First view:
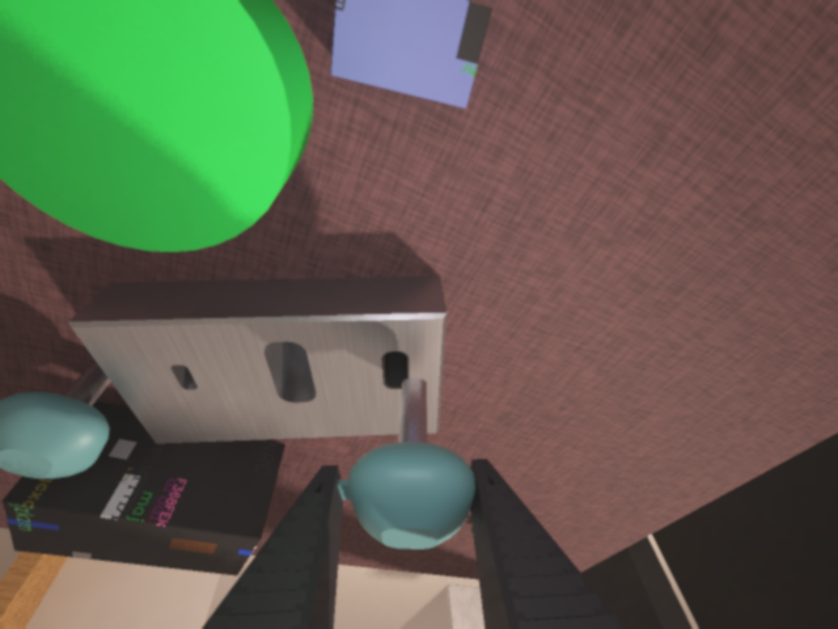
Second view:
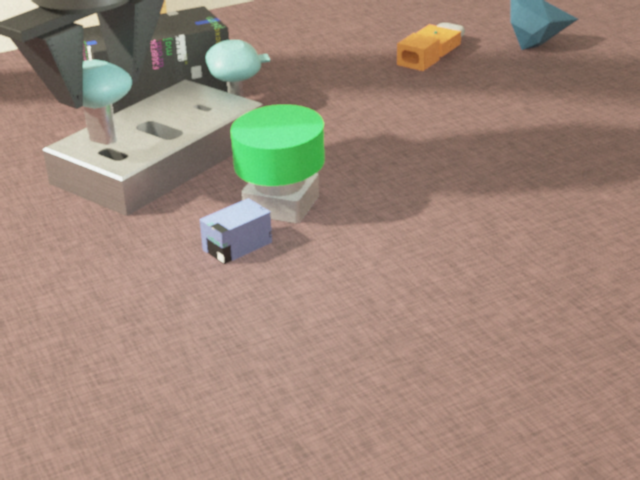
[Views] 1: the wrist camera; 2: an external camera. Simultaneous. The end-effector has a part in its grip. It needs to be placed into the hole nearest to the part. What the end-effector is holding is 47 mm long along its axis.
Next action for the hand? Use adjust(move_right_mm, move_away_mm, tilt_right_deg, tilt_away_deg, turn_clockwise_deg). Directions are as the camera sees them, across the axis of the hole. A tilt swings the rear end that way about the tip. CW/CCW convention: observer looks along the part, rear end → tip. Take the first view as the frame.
adjust(-6.9, 1.2, 4, -6, 0)

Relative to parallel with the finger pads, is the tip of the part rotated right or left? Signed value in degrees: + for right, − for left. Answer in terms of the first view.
+3.8
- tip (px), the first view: (414, 393)
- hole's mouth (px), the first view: (395, 371)
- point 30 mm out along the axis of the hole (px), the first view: (395, 438)
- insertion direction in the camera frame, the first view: [-0.05, -0.62, 0.79]
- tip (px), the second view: (103, 140)
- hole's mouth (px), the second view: (113, 154)
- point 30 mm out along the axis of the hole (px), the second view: (106, 109)
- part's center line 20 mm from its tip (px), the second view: (98, 108)
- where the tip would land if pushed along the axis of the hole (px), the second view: (105, 159)
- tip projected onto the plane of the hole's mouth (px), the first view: (413, 368)
